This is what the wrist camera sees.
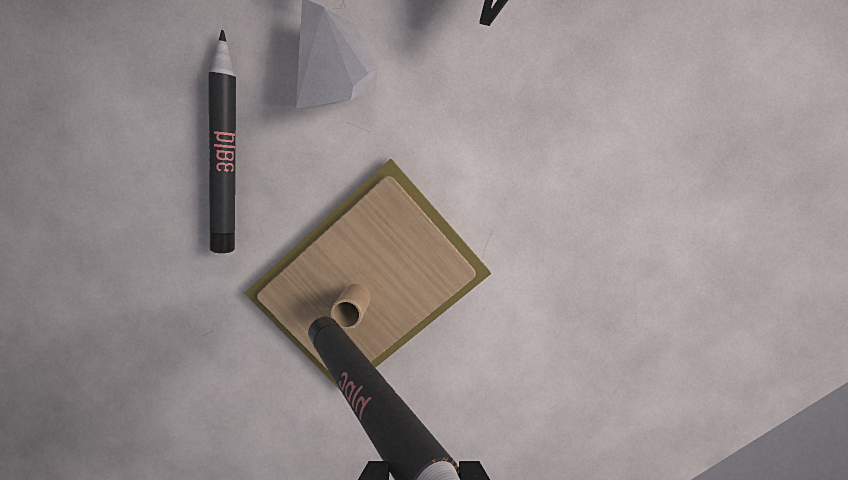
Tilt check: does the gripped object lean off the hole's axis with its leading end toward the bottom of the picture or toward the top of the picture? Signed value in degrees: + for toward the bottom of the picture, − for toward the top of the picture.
+1
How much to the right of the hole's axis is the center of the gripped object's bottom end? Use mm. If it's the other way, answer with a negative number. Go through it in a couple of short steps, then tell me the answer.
Leading end at [322, 330], hole at [346, 314]
Gap along the axis ≈ 31.8 mm
Pushed straight in, it lands at [340, 305]
Its miss has a component of 5.3 px to the left
Scale that way ≈ 1.85 px/mm
Offset = 5.3 / 1.85 = 2.9 mm
Final answer: -2.9
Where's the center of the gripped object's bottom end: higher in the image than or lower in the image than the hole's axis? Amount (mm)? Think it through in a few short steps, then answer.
Leading end at [322, 330], hole at [346, 314]
Gap along the axis ≈ 31.8 mm
Pushed straight in, it lands at [340, 305]
Its miss has a component of 9.3 px toward the top of the picture
Scale that way ≈ 1.76 px/mm
Offset = 9.3 / 1.76 = 5.3 mm
Final answer: Higher, 5.3 mm
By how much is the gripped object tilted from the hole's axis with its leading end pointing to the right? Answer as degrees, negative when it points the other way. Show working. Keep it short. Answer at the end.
Leading end at [322, 330]
50 mm back along its center line: [359, 381]
If it were straight, that would be at [278, 394]
The difference has a component of 75.0 px to the right
At about 2.93 px/mm, that's 75.0 / 2.93 = 25.6 mm
Its tail end leans asin(25.6 / 50) = 31° that way, so its leading end points to the left
Final answer: -31
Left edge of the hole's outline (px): [332, 314]
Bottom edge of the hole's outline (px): [346, 326]
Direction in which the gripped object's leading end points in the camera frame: [-0.48, -0.15, 0.86]
